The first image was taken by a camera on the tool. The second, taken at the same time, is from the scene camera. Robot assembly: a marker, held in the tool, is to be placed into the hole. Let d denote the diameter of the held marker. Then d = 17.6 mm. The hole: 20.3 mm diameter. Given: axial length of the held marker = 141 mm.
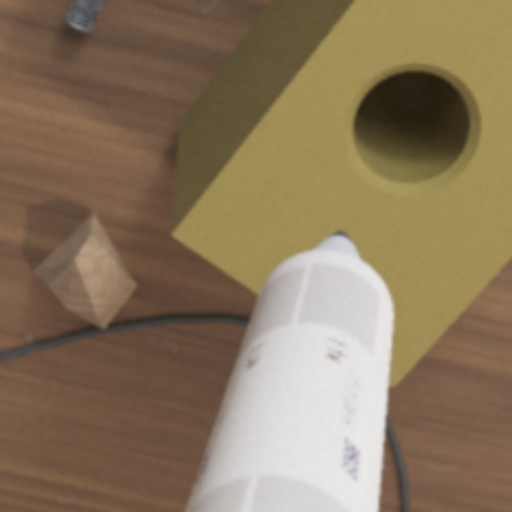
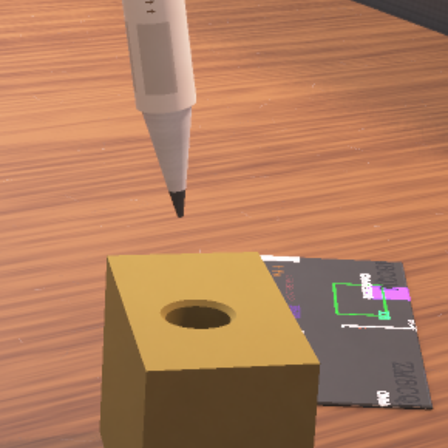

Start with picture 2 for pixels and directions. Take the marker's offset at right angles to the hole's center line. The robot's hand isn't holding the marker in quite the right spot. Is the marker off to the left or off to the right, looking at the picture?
It's off to the left.

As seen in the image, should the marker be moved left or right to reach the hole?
Right

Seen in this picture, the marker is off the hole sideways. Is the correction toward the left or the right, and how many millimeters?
Toward the right, 7.0 mm

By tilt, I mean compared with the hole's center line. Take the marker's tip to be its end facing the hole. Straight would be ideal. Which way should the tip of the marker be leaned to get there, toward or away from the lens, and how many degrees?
Toward the lens, 2°

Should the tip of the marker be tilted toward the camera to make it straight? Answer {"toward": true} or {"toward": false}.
{"toward": true}

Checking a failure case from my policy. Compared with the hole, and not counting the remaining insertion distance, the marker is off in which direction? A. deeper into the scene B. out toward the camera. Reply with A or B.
B

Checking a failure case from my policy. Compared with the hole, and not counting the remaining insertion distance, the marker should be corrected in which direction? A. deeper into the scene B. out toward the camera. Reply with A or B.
A

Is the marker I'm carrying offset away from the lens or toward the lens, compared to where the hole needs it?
It's offset toward the lens.

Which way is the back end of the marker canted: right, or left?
It's canted left.

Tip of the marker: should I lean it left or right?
Left.
